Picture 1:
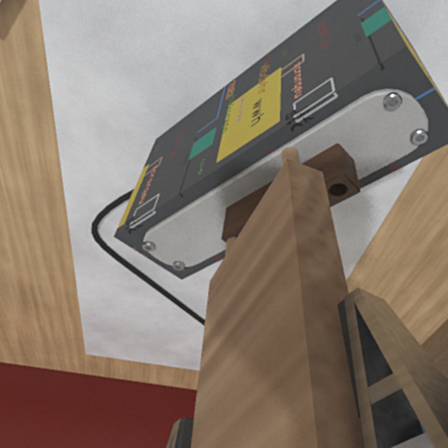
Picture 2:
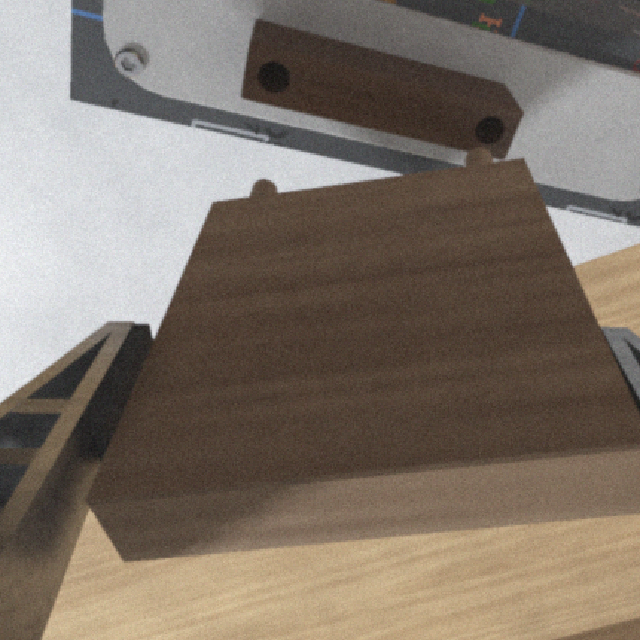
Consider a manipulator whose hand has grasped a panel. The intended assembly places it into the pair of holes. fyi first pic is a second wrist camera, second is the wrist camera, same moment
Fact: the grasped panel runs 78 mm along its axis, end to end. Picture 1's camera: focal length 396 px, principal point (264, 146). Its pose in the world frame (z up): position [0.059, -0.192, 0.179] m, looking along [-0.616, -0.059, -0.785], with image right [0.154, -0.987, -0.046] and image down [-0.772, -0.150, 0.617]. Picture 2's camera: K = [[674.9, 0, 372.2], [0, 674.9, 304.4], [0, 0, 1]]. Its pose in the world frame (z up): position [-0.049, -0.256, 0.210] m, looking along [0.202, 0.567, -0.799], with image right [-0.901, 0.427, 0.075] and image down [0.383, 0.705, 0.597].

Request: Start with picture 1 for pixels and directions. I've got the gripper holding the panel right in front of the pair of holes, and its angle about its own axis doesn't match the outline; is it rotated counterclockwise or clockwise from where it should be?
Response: It's rotated 24° counterclockwise from where it should be.
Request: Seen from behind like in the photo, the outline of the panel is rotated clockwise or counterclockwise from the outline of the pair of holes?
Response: counterclockwise
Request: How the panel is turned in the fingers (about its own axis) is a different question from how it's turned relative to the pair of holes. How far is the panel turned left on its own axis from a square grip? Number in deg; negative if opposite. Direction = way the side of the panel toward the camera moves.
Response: 10
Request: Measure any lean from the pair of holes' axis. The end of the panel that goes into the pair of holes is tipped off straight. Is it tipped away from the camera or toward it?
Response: away
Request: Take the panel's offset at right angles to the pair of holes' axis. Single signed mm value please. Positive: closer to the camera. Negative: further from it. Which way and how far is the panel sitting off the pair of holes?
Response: 10
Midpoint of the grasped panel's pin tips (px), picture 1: (259, 200)
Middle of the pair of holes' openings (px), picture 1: (286, 217)
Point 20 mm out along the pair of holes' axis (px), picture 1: (286, 268)
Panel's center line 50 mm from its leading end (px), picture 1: (260, 360)
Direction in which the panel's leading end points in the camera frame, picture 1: [-0.02, -0.58, 0.82]
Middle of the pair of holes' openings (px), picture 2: (385, 105)
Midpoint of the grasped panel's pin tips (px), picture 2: (370, 174)
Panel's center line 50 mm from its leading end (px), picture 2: (368, 333)
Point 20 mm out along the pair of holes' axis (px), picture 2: (397, 150)
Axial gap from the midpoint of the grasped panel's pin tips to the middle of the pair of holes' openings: 2 mm
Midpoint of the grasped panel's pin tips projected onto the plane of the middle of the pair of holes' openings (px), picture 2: (369, 170)
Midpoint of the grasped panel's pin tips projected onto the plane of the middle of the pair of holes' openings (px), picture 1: (259, 196)
